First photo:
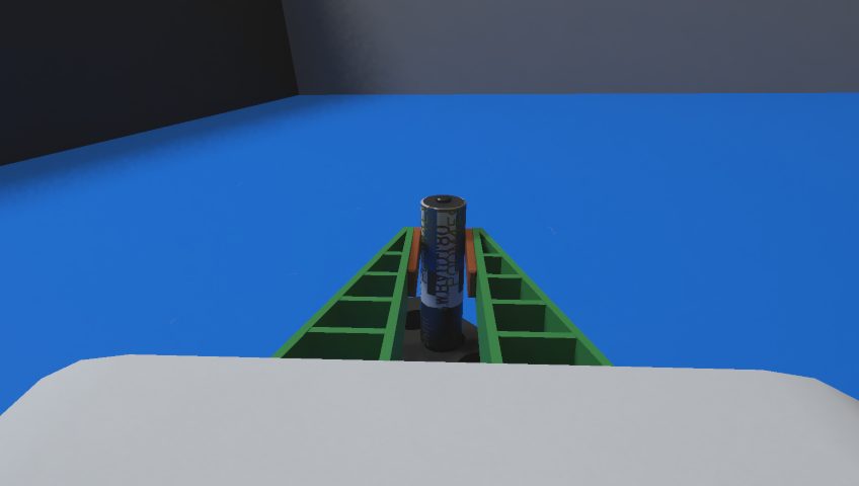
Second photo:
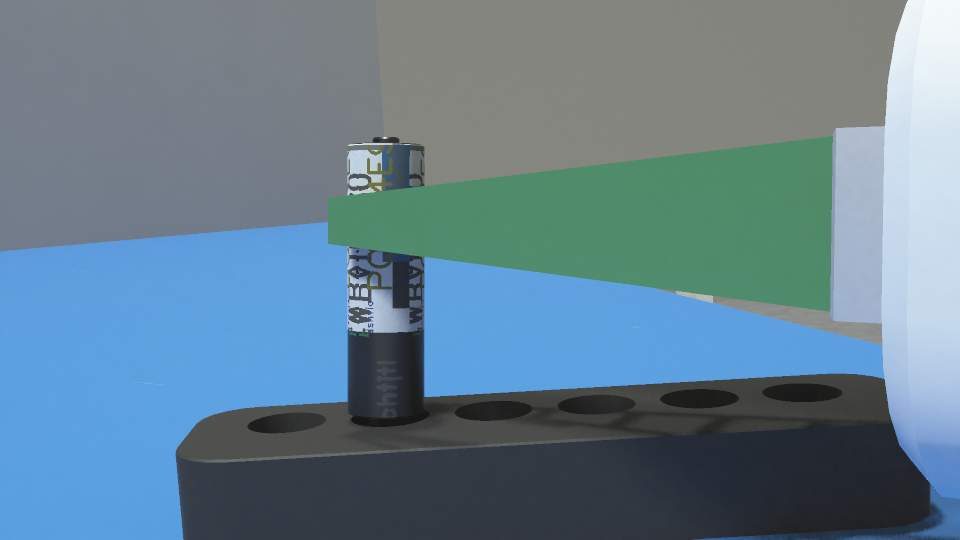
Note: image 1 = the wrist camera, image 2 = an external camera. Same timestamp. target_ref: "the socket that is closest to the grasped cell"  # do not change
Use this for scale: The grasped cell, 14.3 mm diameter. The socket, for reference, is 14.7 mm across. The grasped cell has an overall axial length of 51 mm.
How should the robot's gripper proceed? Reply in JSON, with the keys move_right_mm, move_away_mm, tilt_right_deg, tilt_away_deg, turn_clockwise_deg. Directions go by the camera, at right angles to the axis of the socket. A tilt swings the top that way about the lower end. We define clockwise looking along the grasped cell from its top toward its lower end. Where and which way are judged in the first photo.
{"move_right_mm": 1.2, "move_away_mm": -0.1, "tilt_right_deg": -6, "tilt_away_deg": 0, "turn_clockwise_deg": 0}
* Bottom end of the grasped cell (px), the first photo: [441, 338]
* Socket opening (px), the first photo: [444, 340]
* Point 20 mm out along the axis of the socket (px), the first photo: [439, 289]
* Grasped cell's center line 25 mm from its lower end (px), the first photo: [442, 273]
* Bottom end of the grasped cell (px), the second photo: [386, 413]
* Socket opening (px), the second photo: [390, 416]
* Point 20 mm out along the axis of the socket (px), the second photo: [383, 311]
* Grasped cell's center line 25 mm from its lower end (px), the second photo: [386, 279]
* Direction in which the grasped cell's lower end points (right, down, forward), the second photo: [0.00, 1.00, 0.04]
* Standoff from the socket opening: 0.9 mm
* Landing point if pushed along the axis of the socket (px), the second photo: [386, 418]
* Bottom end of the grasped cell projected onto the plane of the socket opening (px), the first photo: [441, 340]
